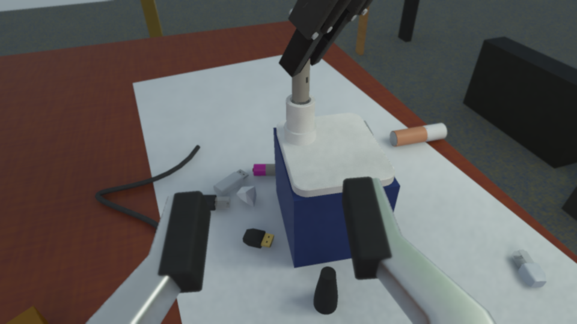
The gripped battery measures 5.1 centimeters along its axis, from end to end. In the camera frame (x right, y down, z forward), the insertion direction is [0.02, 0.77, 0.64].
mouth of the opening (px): x=300, y=99
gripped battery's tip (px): x=300, y=98
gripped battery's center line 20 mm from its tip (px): x=300, y=76
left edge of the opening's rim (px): x=291, y=99
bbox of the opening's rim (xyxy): [291, 95, 309, 103]
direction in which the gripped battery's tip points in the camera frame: [0.02, 0.77, 0.63]
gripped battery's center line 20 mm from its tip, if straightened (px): x=300, y=76
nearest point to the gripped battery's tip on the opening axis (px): x=300, y=98
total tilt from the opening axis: 0 degrees
